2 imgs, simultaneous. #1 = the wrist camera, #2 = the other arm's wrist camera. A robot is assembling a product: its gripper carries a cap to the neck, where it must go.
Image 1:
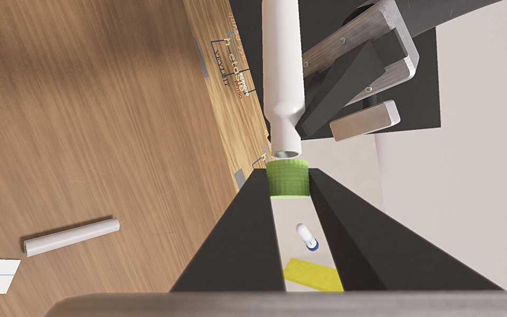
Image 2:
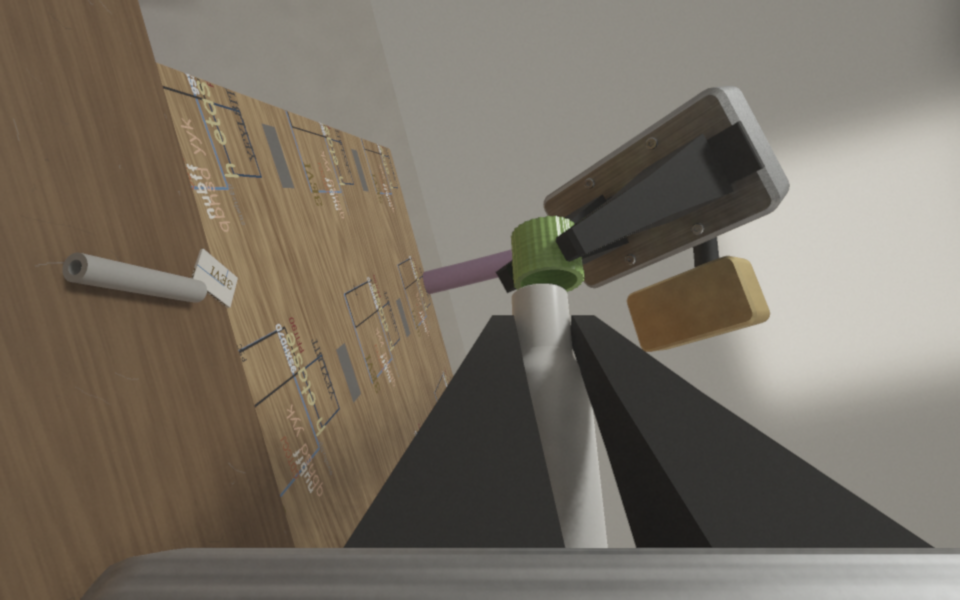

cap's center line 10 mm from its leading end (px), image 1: [287, 182]
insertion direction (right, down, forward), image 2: [0.01, 0.91, -0.42]
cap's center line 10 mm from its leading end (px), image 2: [545, 255]
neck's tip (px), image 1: [286, 154]
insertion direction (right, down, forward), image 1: [-0.01, -0.96, 0.27]
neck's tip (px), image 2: [539, 295]
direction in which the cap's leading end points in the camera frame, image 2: [0.04, 0.92, -0.40]
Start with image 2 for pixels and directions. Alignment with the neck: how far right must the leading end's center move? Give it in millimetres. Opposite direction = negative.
-3.3
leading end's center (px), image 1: [286, 163]
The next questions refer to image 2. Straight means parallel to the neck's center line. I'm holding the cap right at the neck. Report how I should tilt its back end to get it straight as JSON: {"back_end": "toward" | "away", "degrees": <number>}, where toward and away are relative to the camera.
{"back_end": "away", "degrees": 1.5}
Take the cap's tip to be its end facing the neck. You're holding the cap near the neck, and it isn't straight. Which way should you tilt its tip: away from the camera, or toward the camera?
toward
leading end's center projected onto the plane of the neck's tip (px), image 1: [286, 151]
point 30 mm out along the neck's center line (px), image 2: [533, 214]
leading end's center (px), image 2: [548, 282]
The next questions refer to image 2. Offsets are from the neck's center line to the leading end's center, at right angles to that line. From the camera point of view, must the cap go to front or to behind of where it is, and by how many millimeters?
To front, 4.9 mm
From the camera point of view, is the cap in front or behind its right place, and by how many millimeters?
Behind, 4.9 mm
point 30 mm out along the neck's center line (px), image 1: [288, 208]
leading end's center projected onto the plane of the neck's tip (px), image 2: [550, 301]
